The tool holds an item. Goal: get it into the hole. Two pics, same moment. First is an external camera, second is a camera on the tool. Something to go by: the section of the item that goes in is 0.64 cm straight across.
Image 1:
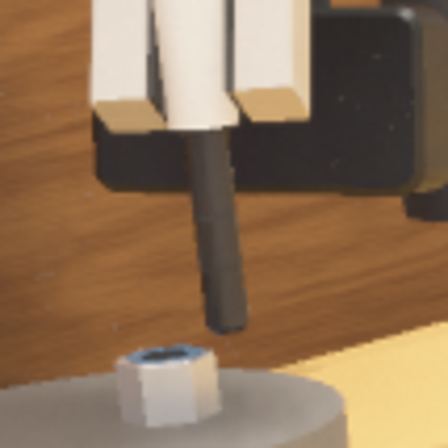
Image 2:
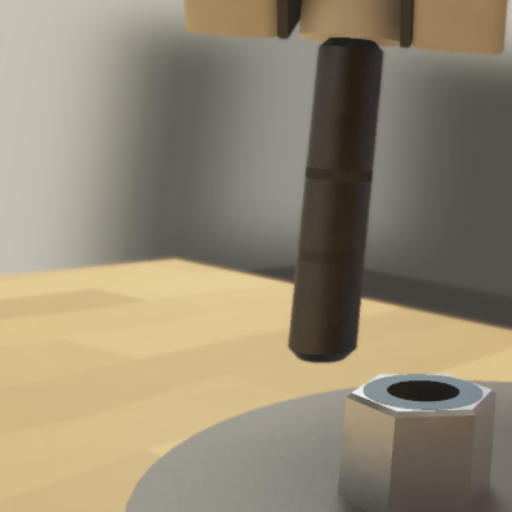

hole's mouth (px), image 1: (164, 355)
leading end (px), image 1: (228, 330)
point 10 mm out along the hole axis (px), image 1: (156, 286)
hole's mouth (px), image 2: (423, 391)
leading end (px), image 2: (321, 356)
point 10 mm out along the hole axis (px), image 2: (432, 282)
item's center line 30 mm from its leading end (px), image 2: (352, 39)
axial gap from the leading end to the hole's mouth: 2.8 mm
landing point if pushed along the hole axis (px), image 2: (318, 388)
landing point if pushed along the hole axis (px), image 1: (231, 350)
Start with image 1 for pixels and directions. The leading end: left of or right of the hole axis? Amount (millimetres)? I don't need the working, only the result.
right, 9.6 mm
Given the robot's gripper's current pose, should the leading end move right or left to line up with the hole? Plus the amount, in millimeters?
left, 9.6 mm
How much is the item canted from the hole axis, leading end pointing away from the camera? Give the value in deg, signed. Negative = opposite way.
0
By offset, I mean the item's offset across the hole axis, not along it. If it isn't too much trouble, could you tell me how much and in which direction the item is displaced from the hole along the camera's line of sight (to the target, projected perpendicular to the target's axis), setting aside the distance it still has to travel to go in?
1.6 mm toward the camera
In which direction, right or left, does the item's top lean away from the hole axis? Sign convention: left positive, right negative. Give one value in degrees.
0
